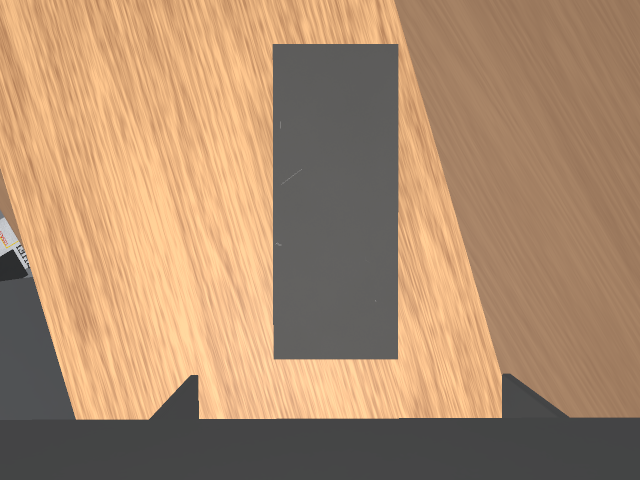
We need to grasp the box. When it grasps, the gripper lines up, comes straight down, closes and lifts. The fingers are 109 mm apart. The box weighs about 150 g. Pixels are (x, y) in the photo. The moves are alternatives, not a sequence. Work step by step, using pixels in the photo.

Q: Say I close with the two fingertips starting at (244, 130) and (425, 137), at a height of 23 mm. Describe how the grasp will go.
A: Way in: clear.
The fingers overlap it by 36 mm from their tips.
Width at the pads: 63 mm
Once gripped, the pads press on it head-on.
Weight: about 150 g
Center of mass: (333, 207), 45 mm horizontally from the middle of where it's gripped
The pads can hold that.
Answer: It's held firmly, and lifts cleanly.

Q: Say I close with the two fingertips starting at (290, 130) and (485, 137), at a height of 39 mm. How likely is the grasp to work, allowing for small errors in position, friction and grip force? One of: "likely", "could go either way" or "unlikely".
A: Way in: a finger hits the box at (287, 97).
Answer: unlikely

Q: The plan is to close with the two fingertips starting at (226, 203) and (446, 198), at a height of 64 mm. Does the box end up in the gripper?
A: Way in: clear.
Between the pads: nothing. They close 5 mm short of it.
Answer: No

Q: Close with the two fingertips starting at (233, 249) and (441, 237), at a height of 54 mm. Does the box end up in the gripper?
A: Way in: clear.
The fingers overlap it by 5 mm from their tips.
Width at the pads: 64 mm
Once gripped, the pads press on it head-on.
Weight: about 150 g
Center of mass: (333, 207), 21 mm horizontally from the middle of where it's gripped
The pads can hold that.
Answer: Yes.

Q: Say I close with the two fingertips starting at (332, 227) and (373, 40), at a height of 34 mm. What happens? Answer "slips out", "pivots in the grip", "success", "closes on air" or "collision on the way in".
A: Way in: a finger hits the box at (312, 222).
Answer: collision on the way in

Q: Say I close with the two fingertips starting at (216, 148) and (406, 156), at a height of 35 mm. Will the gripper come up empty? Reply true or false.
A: Way in: clear.
The fingers overlap it by 24 mm from their tips.
Width at the pads: 65 mm
Once gripped, the pads press on it about 5° from head-on.
Weight: about 150 g
Center of mass: (333, 207), 30 mm horizontally from the middle of where it's gripped
The pads can hold that.
Answer: false

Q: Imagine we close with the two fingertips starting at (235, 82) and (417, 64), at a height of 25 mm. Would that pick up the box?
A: Way in: clear.
The fingers overlap it by 34 mm from their tips.
Width at the pads: 63 mm
Once gripped, the pads press on it head-on.
Weight: about 150 g
Center of mass: (333, 207), 77 mm horizontally from the middle of where it's gripped
The pads can hold that.
Answer: Yes.

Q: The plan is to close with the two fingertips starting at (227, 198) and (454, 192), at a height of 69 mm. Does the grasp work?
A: Way in: clear.
Between the pads: nothing. They close 9 mm short of it.
Answer: No
